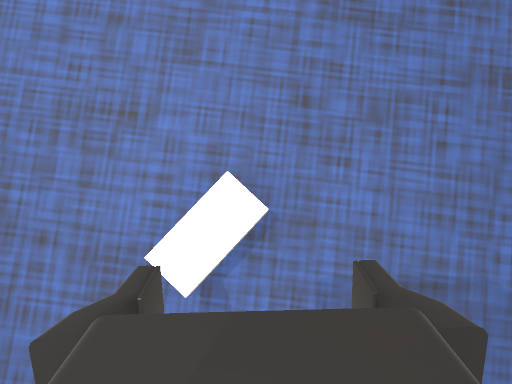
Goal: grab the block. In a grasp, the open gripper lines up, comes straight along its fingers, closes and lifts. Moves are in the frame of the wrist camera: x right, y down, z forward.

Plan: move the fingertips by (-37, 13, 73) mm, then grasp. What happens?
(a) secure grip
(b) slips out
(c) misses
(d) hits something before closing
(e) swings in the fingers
b

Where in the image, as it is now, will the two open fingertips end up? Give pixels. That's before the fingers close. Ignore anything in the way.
(132, 279) and (261, 276)

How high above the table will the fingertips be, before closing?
14 mm
